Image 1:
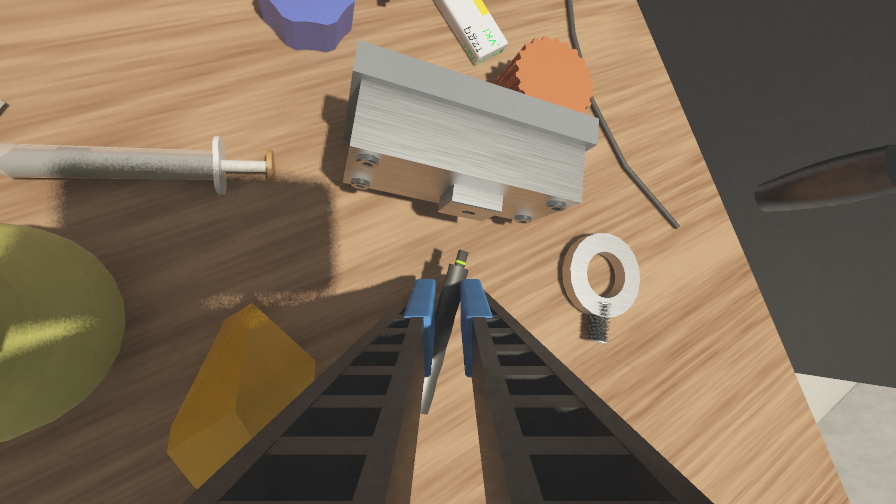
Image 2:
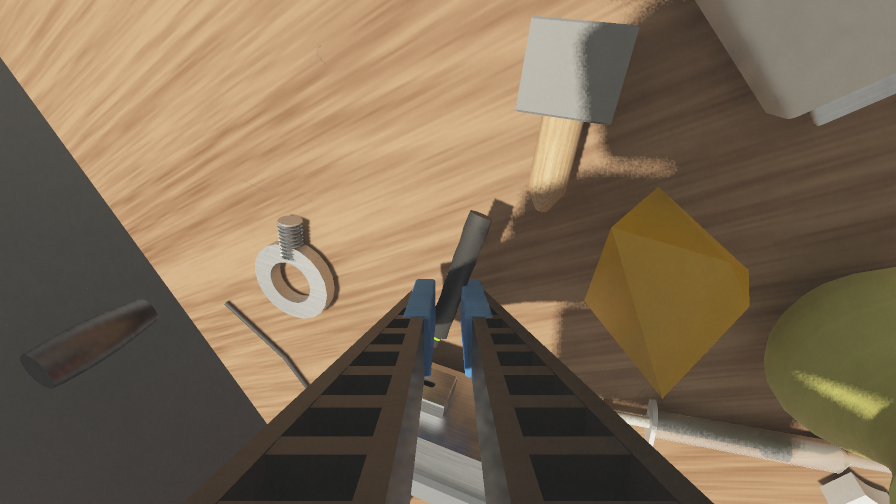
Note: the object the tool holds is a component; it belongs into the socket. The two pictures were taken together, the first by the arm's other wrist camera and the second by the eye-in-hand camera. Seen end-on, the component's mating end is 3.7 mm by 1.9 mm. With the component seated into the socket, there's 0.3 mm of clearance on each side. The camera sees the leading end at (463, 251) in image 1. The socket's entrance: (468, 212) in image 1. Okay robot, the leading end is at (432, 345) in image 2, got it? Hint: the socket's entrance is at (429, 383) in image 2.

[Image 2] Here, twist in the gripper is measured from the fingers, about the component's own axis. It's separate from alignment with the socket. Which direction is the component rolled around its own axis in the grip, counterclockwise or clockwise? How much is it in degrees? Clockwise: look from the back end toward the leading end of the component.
Hard to tell from this view: probably between 42.0° clockwise and 13.0° clockwise. I'd look again from closer, or from another side.
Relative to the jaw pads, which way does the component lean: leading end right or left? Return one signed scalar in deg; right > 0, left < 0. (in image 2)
-16.1
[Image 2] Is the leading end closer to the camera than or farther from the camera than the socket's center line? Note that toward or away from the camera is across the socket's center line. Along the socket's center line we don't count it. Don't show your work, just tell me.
farther
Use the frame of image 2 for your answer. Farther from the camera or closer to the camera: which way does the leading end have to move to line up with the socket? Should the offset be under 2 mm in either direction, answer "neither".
closer
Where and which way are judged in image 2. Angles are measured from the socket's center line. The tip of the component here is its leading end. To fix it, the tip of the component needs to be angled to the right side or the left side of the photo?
It needs to be angled to the right side.
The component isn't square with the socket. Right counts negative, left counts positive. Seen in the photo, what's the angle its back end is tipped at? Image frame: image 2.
-9.2°
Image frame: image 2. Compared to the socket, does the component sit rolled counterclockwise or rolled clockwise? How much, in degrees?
Unclear from this view: somewhere between 11.0° clockwise and 18.0° counterclockwise. A closer look or another angle would help.
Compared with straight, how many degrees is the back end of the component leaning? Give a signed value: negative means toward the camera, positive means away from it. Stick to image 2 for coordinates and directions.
-2.2°
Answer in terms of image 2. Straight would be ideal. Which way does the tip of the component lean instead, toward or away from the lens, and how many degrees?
Away from the lens, 2.2°
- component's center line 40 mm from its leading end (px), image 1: (429, 369)
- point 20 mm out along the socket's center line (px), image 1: (461, 272)
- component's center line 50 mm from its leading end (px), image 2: (477, 225)
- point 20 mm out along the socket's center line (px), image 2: (435, 340)
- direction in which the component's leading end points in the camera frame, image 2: [-0.28, 0.82, 0.51]
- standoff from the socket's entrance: 11.8 mm
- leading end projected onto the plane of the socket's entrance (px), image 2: (429, 369)
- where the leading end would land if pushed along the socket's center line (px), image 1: (467, 217)
